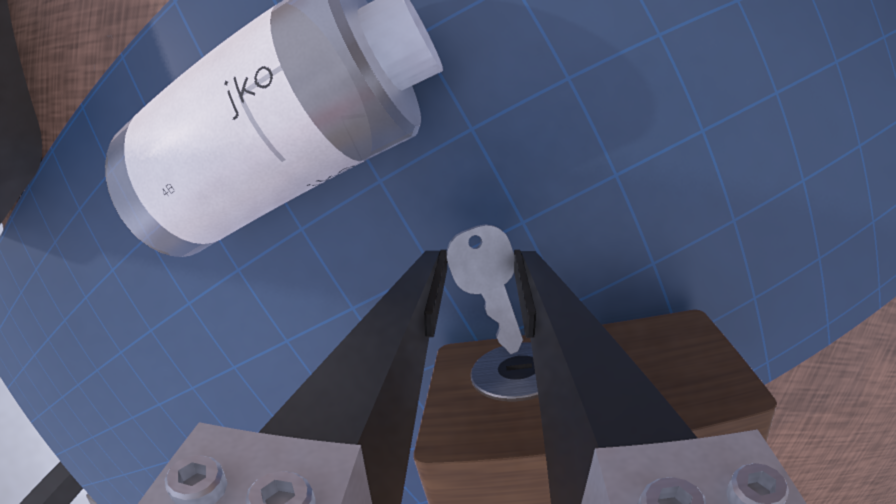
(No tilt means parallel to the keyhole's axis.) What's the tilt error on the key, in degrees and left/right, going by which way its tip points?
10° right
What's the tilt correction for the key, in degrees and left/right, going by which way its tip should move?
10° left
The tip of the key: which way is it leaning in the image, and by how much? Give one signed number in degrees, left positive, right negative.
-10°
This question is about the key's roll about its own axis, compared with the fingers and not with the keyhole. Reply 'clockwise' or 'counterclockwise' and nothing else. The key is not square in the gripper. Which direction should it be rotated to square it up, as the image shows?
clockwise
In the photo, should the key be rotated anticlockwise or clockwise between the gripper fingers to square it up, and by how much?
It should be rotated 10° clockwise between the fingers.
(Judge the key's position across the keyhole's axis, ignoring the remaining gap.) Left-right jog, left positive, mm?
-1.1 mm
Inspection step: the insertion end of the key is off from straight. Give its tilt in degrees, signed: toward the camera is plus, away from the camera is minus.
5°
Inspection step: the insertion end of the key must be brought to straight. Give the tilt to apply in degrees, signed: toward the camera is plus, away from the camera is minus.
-5°
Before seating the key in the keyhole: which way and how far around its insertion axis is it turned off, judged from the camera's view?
counterclockwise 13°
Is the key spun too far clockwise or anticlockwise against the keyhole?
anticlockwise
